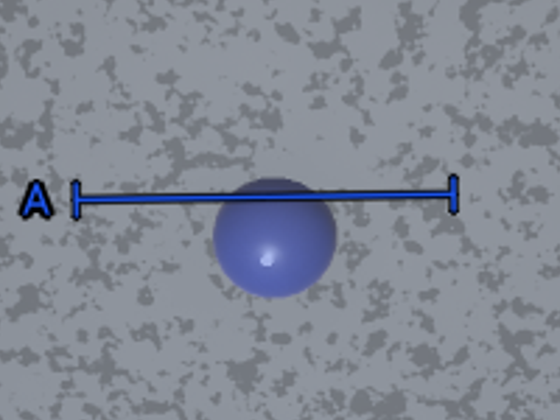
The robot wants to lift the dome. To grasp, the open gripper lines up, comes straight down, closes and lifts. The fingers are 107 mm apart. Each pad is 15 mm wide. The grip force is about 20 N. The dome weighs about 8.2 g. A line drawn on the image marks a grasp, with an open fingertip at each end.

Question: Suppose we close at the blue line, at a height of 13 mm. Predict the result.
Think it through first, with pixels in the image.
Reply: Open fingertips: (76, 199) and (453, 194)
Way in: clear.
The fingers overlap it by 2 mm from their tips.
They meet a corner or a slope.
That's too steep for friction to hold.
Answer: It slips out as the fingers close.
